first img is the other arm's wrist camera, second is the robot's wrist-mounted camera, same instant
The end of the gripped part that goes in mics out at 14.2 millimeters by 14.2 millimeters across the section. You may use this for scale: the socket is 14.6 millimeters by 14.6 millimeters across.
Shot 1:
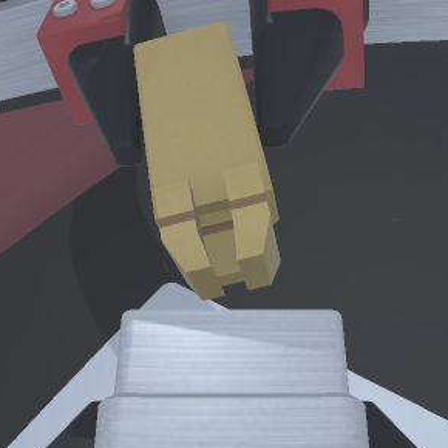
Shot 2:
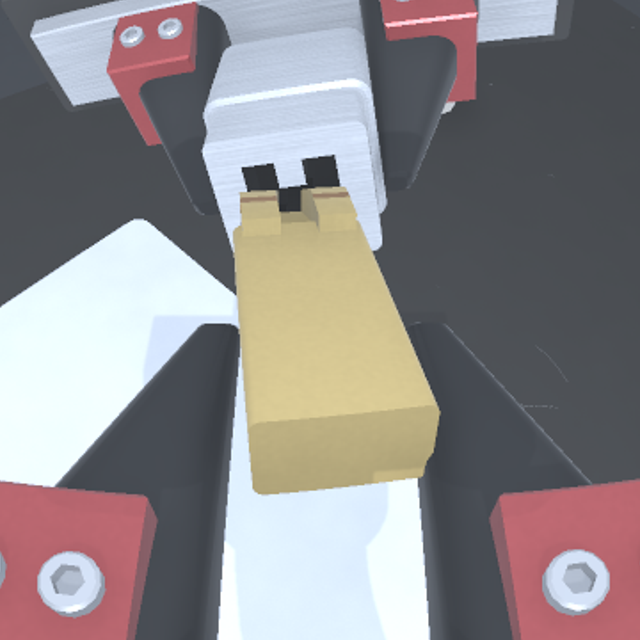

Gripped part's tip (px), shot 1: [230, 278]
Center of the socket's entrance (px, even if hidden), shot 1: [231, 360]
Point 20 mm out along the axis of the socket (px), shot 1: [231, 238]
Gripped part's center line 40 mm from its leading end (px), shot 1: [189, 69]
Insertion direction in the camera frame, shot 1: [0.00, 0.85, -0.52]
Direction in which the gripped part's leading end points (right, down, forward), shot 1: [0.18, 0.91, -0.37]
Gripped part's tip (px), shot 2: [290, 222]
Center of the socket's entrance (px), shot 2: [296, 199]
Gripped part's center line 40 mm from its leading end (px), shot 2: [335, 416]
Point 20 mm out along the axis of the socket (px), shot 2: [291, 286]
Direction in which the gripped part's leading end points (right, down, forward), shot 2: [-0.14, -0.44, 0.89]
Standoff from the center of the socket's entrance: 10 mm
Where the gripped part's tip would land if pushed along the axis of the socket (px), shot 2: [292, 181]
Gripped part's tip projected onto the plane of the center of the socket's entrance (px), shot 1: [230, 347]

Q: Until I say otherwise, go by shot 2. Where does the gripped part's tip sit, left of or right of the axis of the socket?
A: Left

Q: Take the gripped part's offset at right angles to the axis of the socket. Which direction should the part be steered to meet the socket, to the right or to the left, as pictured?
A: It should be steered to the right.

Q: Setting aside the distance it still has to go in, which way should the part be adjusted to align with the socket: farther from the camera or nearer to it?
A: Farther

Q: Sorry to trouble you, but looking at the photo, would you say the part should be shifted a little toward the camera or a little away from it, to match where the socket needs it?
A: away

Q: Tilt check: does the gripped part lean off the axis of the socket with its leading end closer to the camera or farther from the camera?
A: Farther

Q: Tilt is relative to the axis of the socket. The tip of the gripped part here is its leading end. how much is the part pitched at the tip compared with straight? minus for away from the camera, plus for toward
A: -11.2°

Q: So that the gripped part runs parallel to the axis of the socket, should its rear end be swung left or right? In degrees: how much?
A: Left, 7.8 degrees

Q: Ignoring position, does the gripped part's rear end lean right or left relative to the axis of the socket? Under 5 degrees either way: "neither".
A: Right

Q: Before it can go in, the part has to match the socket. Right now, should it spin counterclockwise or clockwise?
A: counterclockwise

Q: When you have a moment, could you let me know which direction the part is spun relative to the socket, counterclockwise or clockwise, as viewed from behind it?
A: Clockwise

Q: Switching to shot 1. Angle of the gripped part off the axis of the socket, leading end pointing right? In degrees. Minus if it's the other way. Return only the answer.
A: +10.2

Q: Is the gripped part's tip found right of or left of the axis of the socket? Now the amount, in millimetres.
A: 0 mm

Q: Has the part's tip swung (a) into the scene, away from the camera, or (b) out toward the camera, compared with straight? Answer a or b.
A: a
